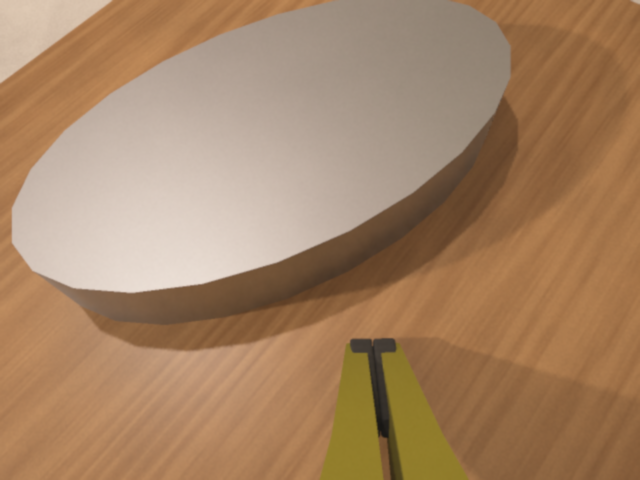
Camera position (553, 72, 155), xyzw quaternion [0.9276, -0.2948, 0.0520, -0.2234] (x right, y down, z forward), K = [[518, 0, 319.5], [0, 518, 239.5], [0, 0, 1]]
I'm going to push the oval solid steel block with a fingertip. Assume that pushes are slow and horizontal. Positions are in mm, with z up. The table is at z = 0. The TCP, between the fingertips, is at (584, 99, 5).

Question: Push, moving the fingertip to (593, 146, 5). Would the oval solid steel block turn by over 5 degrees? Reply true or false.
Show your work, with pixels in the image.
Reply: The push goes from (372, 347) to (307, 217).
In the image, it goes mostly up.
The center of mass is at (282, 149). Projected to the push's height, it's at (285, 165).
The push's line passes through the center of mass.
Pushing up, through the center of mass, slides it with almost no turn.
Answer: false
